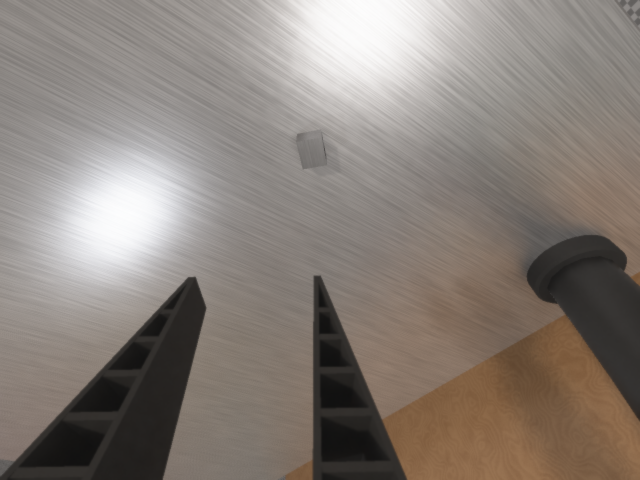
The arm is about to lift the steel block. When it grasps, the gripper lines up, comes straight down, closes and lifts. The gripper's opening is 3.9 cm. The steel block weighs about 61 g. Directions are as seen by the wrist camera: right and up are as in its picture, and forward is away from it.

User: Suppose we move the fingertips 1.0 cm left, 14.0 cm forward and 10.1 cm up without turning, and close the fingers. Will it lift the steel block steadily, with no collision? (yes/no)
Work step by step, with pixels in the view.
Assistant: Open fingertips: (254, 135) and (304, 135)
Their height above the table: 0.8 cm
Way in: a finger hits the steel block at (307, 149).
Answer: no
